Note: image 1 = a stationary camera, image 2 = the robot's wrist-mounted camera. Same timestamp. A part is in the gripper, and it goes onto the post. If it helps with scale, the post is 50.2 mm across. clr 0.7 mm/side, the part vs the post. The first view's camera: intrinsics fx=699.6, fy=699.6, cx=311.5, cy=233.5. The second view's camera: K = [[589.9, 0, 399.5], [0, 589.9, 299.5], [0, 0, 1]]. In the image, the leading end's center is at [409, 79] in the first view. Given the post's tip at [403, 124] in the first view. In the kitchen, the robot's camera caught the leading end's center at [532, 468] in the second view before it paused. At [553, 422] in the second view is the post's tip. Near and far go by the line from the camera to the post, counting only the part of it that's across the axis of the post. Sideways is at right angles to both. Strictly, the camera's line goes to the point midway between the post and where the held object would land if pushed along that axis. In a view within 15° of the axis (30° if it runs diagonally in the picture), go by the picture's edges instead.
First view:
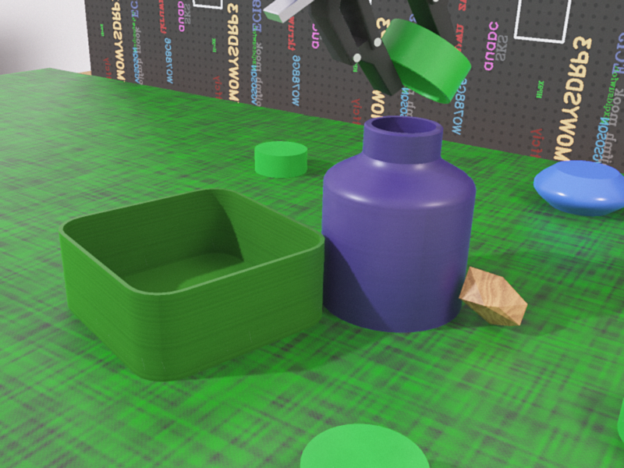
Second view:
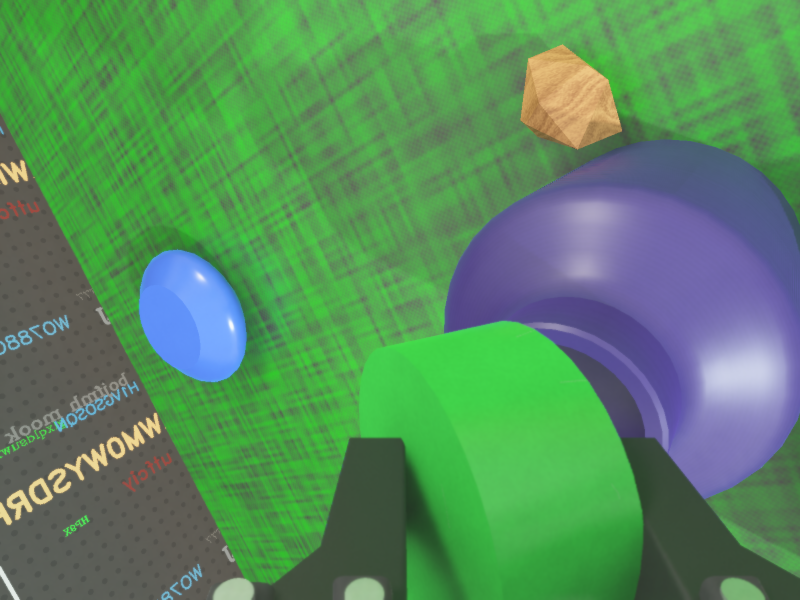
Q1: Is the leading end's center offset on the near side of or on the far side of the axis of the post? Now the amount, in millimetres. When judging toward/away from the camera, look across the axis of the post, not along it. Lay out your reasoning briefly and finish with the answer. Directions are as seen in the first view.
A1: The first view: leading end at [409, 79], post at [403, 124]
The second view: leading end at [532, 468], post at [553, 422]
Let g be the gap along the axis, d the offset away from the first view's camera, and s the offset to the right in the first view
s ≈ 1.6 mm
In the first view it looks 27.1 mm out along the axis: 0.97 g + 0.24 d = 27.1
In the second view it looks 9.2 mm out along the axis: 0.6 g + 0.78 d - 0.2 s = 9.2
Solving: g = 30.8 mm, d = -11.5 mm
Answer: near side, 11.5 mm

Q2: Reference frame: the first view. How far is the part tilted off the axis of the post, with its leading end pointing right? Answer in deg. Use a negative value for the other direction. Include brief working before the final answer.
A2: Leading end at [409, 79]
20 mm back along its center line: [427, 50]
If it were straight, that would be at [412, 45]
The difference has a component of 15.3 px right
At about 1.69 px/mm, that's 15.3 / 1.69 = 9.1 mm
Its back end leans asin(9.1 / 20) = 27° that way, so its leading end points left
Answer: -27

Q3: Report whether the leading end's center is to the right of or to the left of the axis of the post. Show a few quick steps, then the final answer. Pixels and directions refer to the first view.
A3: Leading end at [409, 79], post at [403, 124]
Gap along the axis ≈ 30.8 mm
Pushed straight on, it lands at [405, 129]
Its miss has a component of 2.5 px right
Scale that way ≈ 1.6 px/mm
Offset = 2.5 / 1.6 = 1.6 mm
Answer: right

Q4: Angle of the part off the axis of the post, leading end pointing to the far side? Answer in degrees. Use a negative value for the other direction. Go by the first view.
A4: -22
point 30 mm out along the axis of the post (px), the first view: [407, 77]
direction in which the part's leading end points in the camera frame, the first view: [-0.52, 0.85, 0.07]
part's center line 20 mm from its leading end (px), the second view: [435, 500]
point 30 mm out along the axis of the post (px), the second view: [503, 498]
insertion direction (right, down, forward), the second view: [0.53, -0.34, 0.78]
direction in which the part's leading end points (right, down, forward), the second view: [0.92, -0.17, 0.36]
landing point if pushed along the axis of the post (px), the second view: [580, 391]

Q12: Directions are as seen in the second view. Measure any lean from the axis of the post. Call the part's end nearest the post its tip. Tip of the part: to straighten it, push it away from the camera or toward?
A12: Away

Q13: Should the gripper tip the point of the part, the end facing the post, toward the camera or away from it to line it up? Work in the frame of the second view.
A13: Away from it

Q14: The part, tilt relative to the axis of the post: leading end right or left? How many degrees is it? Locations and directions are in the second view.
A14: right, 32 degrees

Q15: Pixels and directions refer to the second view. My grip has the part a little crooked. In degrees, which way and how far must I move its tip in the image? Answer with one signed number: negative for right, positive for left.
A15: 32°
